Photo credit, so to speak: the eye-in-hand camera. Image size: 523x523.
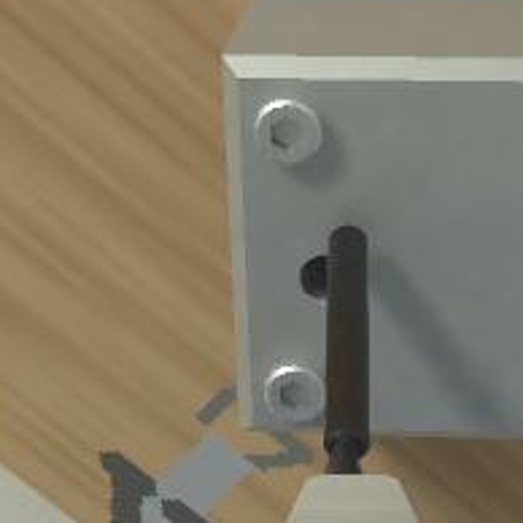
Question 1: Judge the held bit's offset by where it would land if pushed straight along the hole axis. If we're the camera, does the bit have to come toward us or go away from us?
away from us

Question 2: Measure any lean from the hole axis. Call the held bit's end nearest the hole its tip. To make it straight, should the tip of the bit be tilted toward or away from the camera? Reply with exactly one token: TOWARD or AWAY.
AWAY

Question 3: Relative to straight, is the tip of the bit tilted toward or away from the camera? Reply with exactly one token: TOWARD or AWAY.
TOWARD

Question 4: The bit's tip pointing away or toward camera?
toward

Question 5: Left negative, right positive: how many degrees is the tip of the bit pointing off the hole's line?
-7°

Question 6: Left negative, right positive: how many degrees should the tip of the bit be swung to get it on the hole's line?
7°

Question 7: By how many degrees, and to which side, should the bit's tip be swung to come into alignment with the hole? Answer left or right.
7 degrees, right

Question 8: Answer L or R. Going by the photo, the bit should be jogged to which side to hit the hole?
L

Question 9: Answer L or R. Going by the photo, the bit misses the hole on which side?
R
